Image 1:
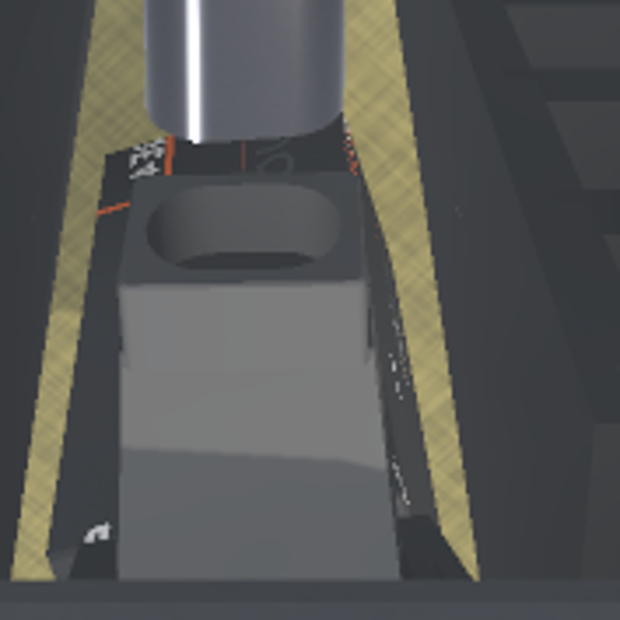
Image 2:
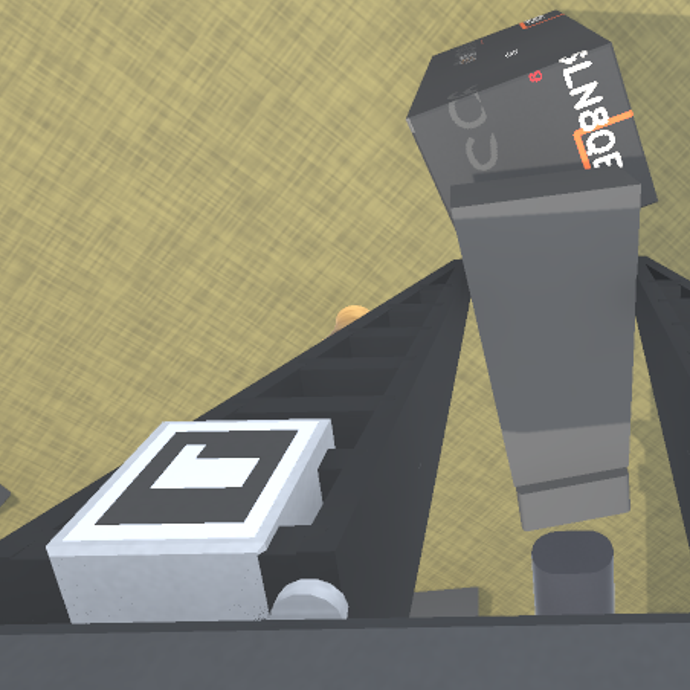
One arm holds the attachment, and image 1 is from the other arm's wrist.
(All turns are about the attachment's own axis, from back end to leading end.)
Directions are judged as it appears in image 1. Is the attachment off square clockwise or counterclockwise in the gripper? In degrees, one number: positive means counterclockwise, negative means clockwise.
-9
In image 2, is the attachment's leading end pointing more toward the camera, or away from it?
away
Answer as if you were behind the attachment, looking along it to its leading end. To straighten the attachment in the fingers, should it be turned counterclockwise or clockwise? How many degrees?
clockwise, 9 deg
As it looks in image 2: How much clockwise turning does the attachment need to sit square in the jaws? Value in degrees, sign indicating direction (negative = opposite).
9
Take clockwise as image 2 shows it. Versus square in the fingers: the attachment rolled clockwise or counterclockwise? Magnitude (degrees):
counterclockwise, 9 deg
